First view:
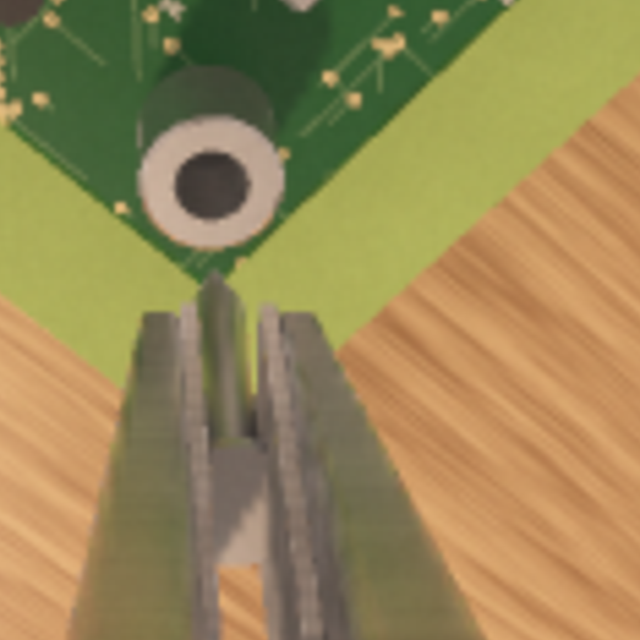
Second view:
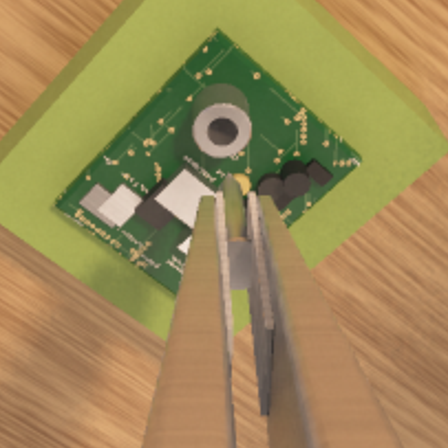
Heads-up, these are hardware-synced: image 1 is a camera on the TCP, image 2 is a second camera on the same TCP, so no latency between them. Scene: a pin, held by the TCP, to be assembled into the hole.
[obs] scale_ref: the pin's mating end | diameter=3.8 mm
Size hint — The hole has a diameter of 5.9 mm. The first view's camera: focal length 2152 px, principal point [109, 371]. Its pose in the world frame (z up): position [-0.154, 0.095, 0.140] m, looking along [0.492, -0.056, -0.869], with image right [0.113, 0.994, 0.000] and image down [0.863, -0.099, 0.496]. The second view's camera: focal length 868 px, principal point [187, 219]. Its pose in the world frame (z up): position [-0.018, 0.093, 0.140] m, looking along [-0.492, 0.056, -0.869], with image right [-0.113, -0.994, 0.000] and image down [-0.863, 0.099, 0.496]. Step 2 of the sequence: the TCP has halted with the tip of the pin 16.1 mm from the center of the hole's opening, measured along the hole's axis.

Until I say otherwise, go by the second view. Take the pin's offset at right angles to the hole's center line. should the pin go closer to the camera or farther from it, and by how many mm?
closer to the camera, 0.9 mm
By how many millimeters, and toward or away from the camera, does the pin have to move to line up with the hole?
0.9 mm toward the camera.
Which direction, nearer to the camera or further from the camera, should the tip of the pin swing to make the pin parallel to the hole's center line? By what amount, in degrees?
0 deg
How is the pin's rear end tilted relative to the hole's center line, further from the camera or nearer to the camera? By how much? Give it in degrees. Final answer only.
0 deg
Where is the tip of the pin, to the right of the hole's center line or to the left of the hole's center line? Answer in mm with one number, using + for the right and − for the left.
0.5
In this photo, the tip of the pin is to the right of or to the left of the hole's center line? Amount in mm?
0.5 mm right
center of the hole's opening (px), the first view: [211, 186]
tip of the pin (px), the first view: [213, 272]
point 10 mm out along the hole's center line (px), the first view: [217, 244]
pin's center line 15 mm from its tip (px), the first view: [222, 382]
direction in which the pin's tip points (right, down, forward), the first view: [0.00, -0.50, 0.87]
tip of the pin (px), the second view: [229, 174]
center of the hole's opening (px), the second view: [222, 132]
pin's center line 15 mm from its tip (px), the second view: [233, 216]
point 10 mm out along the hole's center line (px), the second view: [224, 154]
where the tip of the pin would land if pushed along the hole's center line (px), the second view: [225, 135]
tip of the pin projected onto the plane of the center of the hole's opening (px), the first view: [204, 176]
